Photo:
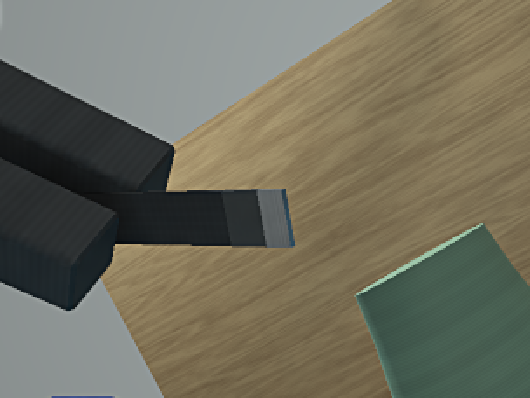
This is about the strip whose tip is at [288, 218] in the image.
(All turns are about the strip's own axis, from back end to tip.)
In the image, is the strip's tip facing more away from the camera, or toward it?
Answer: Toward

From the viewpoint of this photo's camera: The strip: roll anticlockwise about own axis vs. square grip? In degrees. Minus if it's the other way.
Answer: -32

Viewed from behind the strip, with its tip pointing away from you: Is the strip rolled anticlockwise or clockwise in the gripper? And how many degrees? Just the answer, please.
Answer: Anticlockwise, 32°

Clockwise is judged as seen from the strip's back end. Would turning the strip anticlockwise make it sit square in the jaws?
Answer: No

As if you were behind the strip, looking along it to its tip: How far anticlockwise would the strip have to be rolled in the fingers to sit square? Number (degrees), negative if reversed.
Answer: -32
